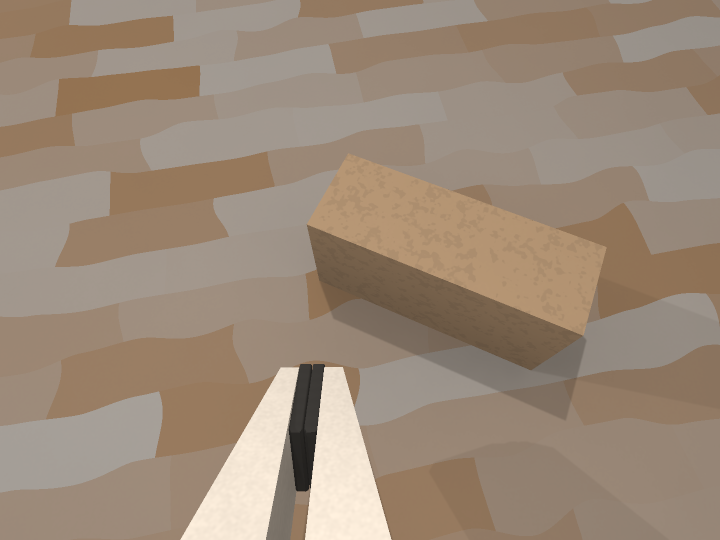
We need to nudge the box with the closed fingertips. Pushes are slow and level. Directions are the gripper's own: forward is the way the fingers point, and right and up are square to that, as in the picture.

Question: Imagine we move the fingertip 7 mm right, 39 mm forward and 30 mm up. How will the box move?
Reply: It slides, and turns clockwise by about 30° (seen from above).

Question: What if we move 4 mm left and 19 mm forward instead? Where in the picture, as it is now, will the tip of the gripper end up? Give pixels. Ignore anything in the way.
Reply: [306, 336]

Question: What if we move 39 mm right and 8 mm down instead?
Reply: [499, 420]
